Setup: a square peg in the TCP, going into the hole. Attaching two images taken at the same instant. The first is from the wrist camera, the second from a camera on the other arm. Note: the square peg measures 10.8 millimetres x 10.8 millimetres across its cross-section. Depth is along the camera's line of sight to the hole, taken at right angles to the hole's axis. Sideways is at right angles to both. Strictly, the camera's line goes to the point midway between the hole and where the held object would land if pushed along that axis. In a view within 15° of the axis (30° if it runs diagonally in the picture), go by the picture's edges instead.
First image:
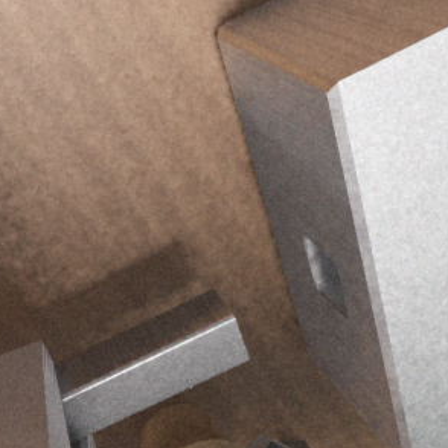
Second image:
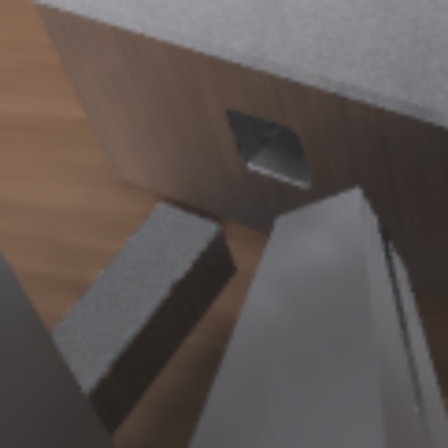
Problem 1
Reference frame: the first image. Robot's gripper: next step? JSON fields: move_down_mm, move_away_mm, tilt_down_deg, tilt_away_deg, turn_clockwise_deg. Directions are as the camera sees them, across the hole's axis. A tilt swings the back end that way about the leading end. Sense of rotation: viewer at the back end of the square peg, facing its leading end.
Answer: {"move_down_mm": -0.3, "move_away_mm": 0.1, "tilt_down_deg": 0, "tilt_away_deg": 0, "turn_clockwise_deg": 0}
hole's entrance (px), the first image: [325, 277]
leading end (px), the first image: [231, 323]
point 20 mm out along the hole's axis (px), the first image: [221, 326]
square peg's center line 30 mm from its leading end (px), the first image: [80, 395]
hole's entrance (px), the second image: [269, 149]
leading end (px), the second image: [198, 237]
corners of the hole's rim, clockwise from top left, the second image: [226, 108], [296, 131], [311, 188], [244, 165]
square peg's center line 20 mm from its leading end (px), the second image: [109, 348]
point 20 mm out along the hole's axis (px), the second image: [191, 247]
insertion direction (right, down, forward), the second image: [0.49, -0.70, 0.52]
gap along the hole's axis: 18.3 mm
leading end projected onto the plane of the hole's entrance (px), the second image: [269, 148]
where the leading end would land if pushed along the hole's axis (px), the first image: [326, 278]
